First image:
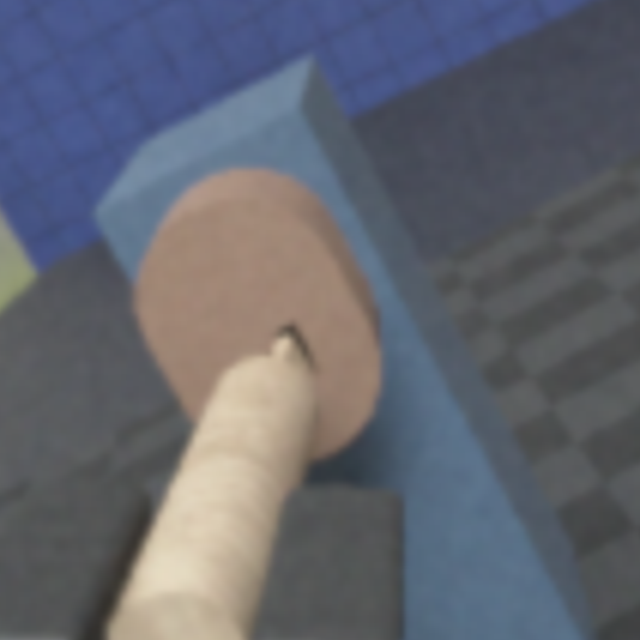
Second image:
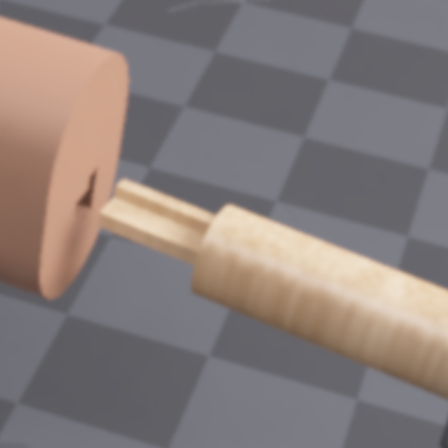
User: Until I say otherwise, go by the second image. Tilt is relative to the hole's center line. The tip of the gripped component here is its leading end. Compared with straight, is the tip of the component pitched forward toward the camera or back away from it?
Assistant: The tip is pitched back away from the camera.
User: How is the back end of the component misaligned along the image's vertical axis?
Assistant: Tilted down
